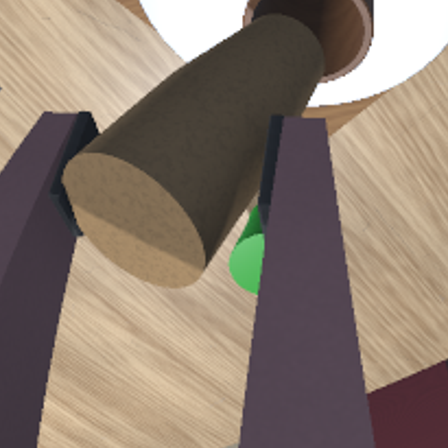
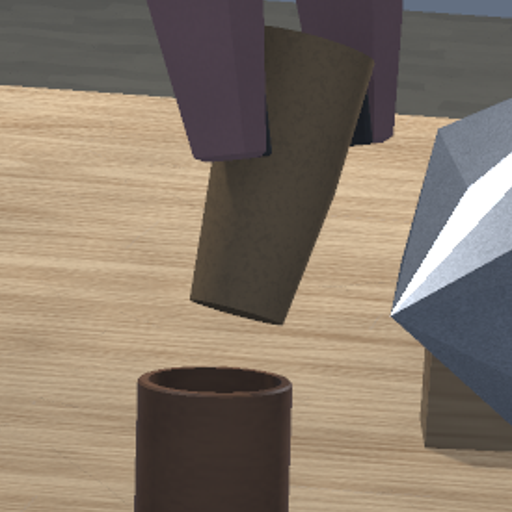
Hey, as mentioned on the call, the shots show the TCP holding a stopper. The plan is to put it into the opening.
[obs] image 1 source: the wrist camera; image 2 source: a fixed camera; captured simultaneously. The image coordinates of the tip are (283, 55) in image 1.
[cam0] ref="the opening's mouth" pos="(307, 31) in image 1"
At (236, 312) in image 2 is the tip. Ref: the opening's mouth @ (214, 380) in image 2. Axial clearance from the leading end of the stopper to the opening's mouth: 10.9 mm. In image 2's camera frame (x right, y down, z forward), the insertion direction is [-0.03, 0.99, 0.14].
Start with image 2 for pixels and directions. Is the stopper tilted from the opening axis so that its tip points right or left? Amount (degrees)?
13.7 deg left
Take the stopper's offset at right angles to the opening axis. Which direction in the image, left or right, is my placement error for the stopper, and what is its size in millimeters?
Right, 3.1 mm
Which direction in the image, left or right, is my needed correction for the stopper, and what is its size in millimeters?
Left, 3.1 mm
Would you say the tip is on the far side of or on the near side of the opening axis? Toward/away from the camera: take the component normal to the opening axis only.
Far side
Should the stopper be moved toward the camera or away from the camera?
toward the camera
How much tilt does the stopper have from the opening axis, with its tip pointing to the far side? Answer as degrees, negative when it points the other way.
-13.5
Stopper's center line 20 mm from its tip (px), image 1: (226, 116)
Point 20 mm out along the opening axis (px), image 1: (297, 92)
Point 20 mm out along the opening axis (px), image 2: (218, 258)
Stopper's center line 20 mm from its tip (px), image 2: (268, 194)
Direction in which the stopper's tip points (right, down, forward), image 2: [-0.26, 0.96, -0.10]
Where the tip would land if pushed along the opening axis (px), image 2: (234, 378)
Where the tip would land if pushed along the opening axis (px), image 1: (289, 24)
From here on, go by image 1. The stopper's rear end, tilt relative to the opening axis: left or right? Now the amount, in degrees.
19.1 deg left
